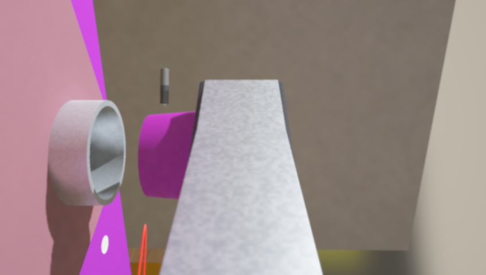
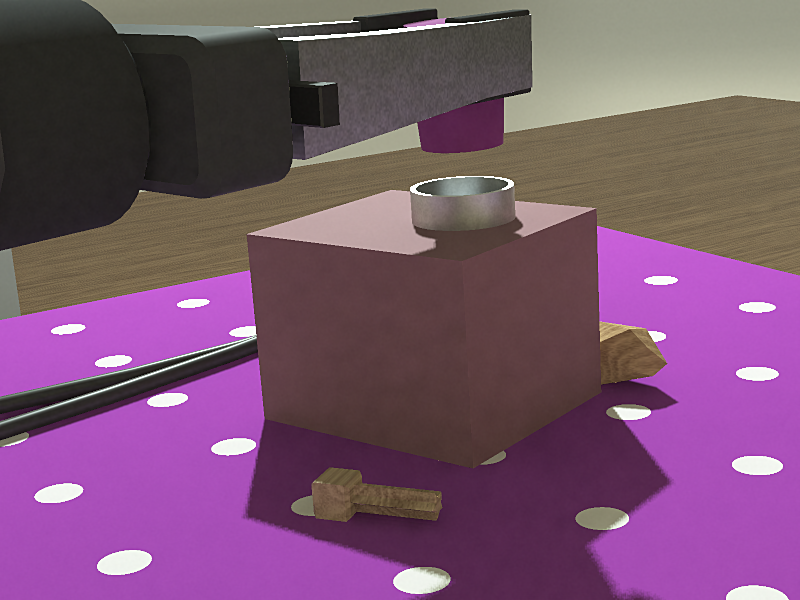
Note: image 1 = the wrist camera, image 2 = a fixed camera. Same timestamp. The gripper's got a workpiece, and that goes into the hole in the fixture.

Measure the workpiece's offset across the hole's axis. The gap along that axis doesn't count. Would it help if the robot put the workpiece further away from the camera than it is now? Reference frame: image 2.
Yes
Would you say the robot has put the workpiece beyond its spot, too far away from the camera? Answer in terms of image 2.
No
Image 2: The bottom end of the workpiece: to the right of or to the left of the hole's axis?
right
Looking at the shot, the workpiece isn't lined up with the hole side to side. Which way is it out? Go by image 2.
Right
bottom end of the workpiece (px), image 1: (150, 155)
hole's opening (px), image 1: (108, 152)
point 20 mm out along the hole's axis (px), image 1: (175, 152)
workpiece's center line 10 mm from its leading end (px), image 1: (183, 155)
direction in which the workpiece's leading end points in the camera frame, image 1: [-1.00, 0.00, 0.04]
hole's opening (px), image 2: (461, 186)
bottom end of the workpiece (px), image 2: (462, 145)
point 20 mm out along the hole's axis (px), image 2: (458, 119)
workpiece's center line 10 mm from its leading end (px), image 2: (459, 111)
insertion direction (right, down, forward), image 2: [0.06, 0.96, 0.27]
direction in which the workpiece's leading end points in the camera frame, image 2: [0.09, 0.96, 0.27]
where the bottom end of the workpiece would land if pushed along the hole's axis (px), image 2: (464, 186)
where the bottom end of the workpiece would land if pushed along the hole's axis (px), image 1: (109, 155)
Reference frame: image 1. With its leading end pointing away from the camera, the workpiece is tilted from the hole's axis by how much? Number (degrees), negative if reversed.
+1
